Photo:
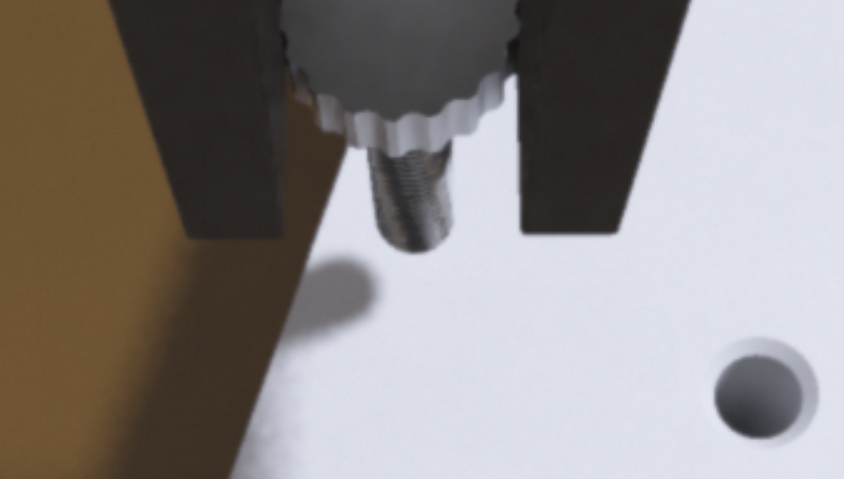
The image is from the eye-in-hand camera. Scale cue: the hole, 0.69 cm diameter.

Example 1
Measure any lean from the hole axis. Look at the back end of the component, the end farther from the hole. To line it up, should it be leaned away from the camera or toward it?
Away
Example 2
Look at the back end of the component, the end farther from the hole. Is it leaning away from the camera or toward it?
Toward it
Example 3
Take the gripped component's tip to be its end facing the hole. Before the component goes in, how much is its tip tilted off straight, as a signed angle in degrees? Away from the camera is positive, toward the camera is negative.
+3.2°
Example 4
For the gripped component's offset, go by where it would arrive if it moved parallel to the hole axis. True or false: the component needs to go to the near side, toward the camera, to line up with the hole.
True
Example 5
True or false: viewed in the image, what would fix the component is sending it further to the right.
True
